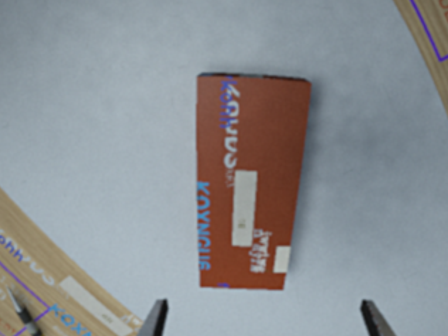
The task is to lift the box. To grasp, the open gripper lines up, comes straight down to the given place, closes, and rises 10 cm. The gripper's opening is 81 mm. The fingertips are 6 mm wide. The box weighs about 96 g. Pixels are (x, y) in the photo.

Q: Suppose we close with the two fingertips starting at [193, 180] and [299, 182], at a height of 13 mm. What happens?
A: It's held firmly, and lifts cleanly.
